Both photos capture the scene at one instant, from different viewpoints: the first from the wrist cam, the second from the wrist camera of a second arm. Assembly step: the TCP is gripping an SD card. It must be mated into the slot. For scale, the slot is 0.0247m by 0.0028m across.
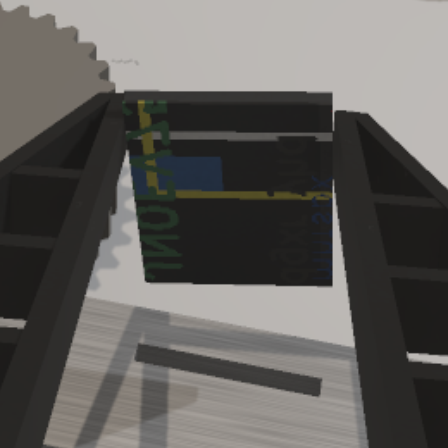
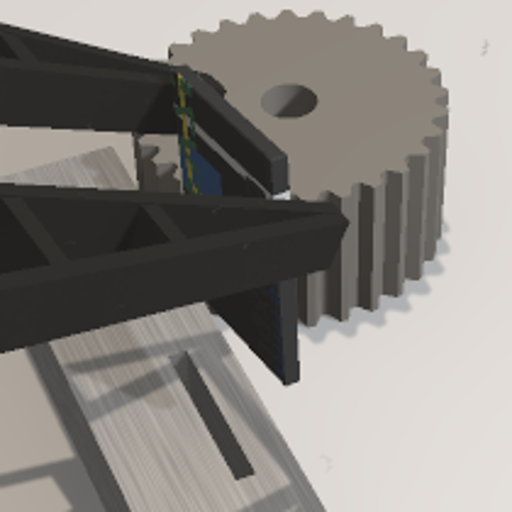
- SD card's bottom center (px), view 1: (238, 279)
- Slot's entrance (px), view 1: (227, 369)
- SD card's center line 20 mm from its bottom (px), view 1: (231, 170)
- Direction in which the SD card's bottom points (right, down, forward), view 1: [0.06, 0.81, 0.58]
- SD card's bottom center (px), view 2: (245, 334)
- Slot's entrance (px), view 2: (210, 413)
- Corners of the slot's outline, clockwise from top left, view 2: (167, 356), (186, 350), (256, 473), (235, 480)
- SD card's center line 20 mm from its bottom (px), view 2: (234, 199)
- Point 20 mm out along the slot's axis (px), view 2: (201, 298)
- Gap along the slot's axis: 11.8 mm
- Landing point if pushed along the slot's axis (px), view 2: (248, 399)
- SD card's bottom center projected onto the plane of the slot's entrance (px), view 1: (233, 334)
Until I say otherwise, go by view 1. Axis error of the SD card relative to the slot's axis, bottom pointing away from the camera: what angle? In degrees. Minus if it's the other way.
-1
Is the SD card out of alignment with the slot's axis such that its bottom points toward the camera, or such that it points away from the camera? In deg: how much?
1° toward
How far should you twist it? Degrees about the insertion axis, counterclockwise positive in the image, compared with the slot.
-7
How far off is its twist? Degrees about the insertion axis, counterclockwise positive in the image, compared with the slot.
+7
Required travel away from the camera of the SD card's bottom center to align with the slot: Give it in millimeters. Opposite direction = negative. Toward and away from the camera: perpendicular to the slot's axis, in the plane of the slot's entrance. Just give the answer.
-5.5
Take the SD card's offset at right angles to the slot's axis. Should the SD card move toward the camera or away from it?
toward
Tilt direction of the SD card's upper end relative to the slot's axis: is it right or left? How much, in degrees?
6° left
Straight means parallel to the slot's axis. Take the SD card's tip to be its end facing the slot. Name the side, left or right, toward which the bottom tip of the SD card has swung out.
right
